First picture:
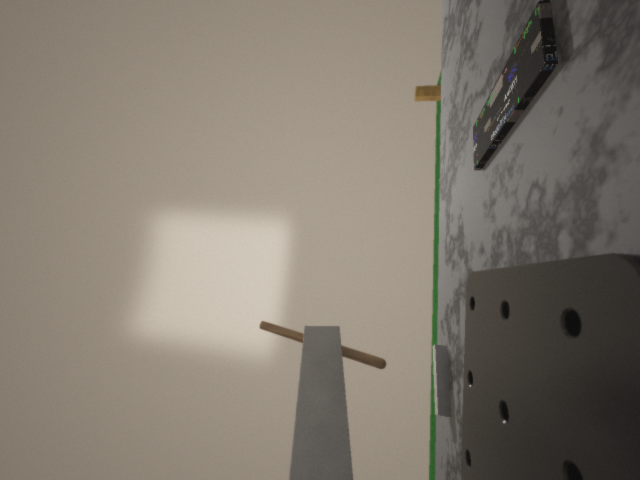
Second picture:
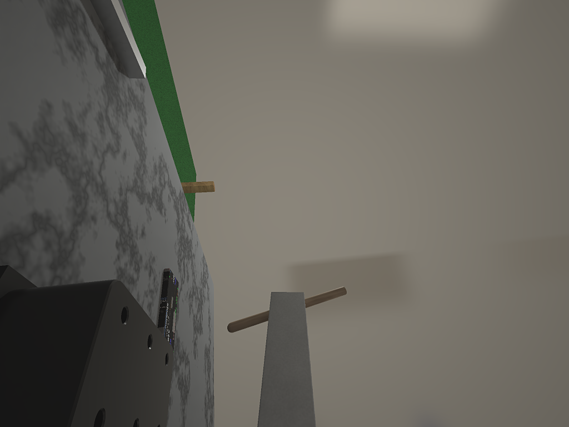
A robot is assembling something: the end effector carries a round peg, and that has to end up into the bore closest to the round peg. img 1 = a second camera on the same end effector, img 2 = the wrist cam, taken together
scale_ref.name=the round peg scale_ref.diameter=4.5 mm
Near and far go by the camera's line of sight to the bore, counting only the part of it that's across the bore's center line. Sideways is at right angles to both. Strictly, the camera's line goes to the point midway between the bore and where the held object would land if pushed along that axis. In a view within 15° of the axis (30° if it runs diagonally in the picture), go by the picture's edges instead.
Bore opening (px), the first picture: (470, 378)
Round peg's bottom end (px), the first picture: (386, 365)
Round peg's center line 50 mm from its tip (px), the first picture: (286, 332)
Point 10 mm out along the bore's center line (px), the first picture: (443, 374)
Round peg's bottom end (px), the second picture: (227, 328)
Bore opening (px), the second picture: (150, 341)
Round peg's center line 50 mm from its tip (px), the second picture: (320, 298)
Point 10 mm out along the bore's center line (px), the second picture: (174, 338)
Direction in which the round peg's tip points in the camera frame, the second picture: [-0.91, 0.15, -0.39]
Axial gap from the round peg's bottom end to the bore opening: 32.9 mm
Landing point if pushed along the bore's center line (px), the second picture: (150, 340)
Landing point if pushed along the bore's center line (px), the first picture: (469, 378)
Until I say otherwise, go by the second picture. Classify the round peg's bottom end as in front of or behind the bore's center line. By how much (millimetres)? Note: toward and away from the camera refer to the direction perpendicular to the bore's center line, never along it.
Behind, 0.1 mm
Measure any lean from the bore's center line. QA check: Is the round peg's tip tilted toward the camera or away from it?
The tip is tilted 9.7° toward the camera.
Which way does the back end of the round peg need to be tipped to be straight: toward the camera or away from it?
The back end needs to be tipped toward the camera.
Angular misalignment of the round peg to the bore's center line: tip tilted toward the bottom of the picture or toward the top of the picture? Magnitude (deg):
Down, 9.7 degrees
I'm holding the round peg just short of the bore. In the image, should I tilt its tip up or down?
Up
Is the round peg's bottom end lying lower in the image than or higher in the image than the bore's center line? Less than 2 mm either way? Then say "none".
none
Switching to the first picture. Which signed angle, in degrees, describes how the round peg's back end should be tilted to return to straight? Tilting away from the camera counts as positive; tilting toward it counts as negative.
-10.5°
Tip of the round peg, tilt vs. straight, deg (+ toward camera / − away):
10.5°
